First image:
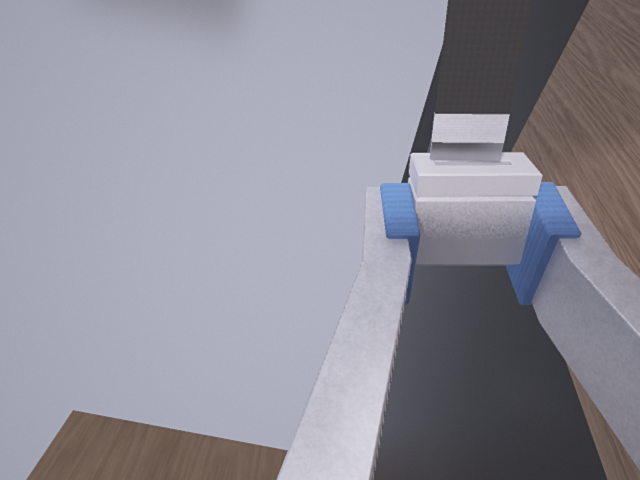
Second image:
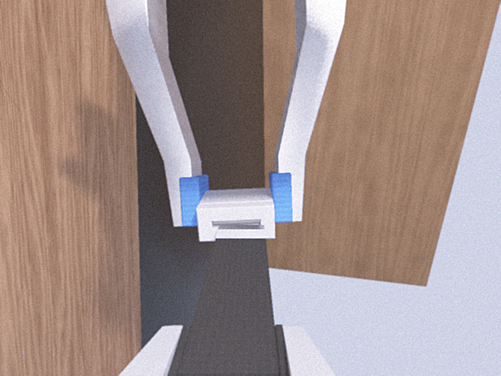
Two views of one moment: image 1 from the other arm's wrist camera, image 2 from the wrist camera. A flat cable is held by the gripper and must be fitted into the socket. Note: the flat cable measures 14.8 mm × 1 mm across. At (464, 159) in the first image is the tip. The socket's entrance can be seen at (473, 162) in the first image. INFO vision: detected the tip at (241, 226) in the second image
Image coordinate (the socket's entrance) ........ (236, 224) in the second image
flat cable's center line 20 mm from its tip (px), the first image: (479, 63)
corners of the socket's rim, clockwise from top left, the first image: (435, 160), (509, 160), (513, 164), (437, 165)
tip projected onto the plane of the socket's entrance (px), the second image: (241, 225)
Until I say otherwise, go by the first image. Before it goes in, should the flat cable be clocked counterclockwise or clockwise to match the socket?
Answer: counterclockwise
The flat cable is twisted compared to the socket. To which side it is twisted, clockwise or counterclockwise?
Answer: Clockwise
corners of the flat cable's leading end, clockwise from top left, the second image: (219, 224), (264, 224), (264, 227), (219, 227)
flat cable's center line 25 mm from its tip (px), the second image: (238, 264)
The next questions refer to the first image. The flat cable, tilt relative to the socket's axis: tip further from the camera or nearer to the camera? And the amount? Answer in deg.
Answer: 0 degrees
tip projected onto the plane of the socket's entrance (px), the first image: (464, 161)
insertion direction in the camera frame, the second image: [0.00, -0.26, 0.96]
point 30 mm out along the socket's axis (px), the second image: (229, 271)
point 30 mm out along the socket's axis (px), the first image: (499, 9)
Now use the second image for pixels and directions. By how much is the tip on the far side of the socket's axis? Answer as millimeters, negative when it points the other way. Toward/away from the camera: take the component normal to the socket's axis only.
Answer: +0.4
